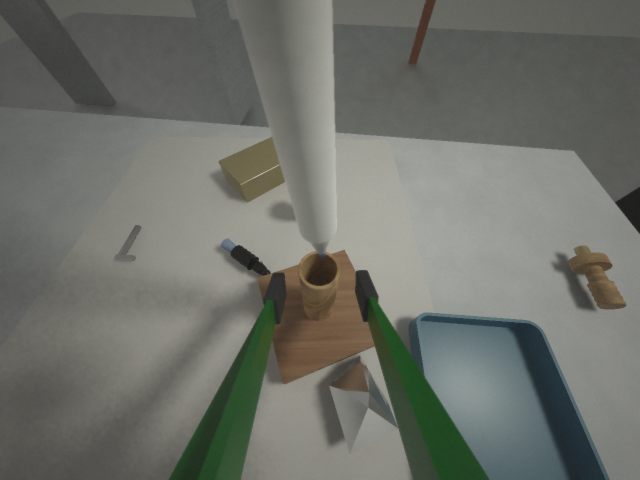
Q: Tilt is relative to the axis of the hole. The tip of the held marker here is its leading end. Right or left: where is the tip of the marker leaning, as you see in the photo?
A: right
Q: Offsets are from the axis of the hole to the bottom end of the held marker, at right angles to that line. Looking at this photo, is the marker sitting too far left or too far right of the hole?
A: It's sitting too far right.
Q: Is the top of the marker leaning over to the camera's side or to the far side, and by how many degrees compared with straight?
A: To the camera's side, 3 degrees.
